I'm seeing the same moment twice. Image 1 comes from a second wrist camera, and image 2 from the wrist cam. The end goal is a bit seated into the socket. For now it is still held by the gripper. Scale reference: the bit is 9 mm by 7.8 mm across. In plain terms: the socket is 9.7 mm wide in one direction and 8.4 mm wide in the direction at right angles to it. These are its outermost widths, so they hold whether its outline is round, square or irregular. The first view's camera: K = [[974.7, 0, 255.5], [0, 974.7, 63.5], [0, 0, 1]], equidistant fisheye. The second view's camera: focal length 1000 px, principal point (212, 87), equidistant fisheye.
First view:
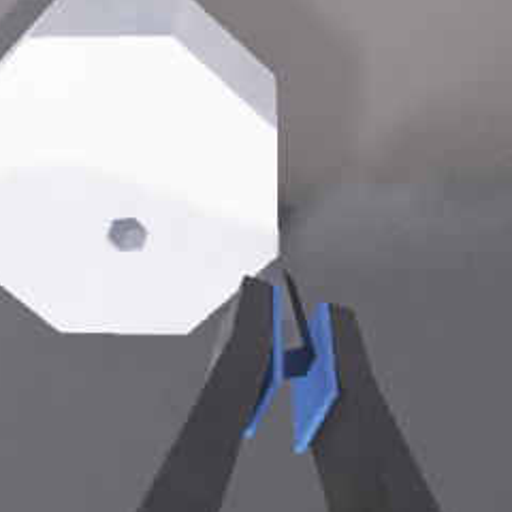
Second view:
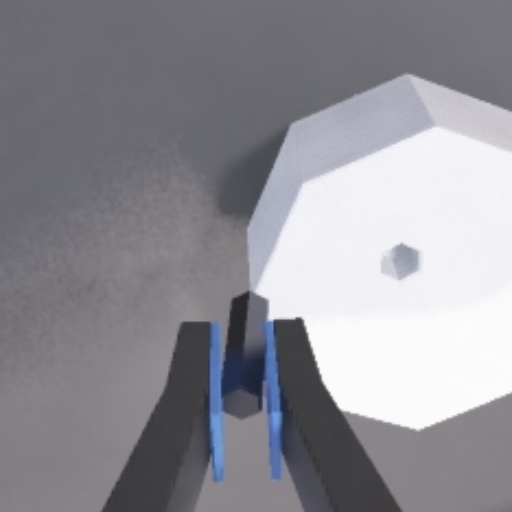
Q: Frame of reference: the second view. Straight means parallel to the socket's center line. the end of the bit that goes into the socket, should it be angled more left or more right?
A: left
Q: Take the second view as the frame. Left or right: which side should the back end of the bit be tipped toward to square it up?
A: Right
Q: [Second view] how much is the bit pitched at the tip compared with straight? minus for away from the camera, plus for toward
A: +4°
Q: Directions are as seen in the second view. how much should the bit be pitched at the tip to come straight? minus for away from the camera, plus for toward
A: -4°
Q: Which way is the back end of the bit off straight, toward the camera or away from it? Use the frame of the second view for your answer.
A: Away from the camera, by 4°.
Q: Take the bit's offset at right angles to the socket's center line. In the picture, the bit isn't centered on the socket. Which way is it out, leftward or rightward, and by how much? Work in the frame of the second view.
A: Leftward, 33.3 mm
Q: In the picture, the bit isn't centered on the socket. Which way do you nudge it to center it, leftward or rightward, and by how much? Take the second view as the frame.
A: Rightward, 33.3 mm
